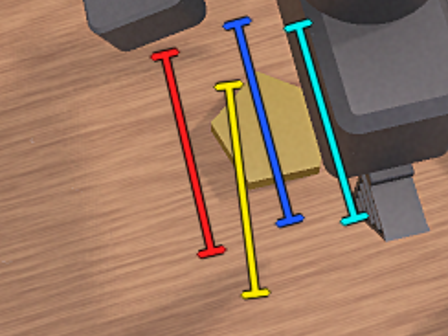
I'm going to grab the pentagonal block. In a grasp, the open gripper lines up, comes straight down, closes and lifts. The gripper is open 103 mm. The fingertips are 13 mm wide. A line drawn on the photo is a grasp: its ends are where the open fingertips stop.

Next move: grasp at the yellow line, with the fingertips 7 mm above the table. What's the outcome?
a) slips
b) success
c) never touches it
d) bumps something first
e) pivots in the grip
a
